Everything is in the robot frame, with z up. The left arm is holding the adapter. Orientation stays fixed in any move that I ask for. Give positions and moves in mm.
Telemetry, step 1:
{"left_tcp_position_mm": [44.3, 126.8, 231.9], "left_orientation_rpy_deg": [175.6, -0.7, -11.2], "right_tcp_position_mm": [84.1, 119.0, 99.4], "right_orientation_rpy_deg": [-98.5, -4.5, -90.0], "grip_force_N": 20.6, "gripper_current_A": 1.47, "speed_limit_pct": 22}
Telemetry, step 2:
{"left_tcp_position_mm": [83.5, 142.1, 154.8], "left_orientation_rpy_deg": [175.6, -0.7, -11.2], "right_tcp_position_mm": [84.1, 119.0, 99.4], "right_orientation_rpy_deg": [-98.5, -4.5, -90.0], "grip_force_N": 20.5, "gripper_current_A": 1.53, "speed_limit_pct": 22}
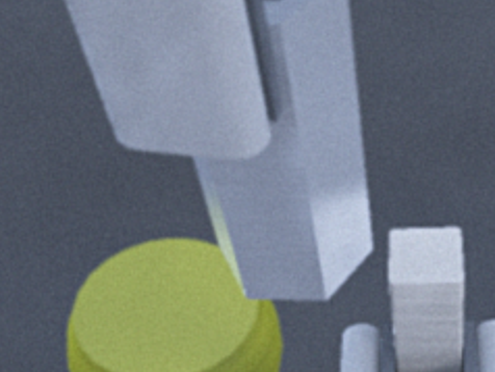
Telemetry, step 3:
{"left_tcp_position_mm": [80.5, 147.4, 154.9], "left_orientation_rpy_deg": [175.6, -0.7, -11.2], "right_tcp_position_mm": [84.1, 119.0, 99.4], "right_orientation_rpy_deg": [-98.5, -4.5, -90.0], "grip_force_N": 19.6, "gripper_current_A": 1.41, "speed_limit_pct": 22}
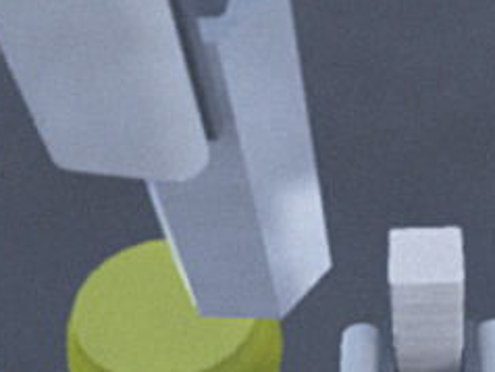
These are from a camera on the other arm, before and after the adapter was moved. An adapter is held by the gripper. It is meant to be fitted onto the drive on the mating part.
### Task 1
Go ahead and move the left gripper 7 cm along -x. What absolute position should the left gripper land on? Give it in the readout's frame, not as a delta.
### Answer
[10.5, 147.4, 154.9]

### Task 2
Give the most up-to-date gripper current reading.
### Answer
1.41 A
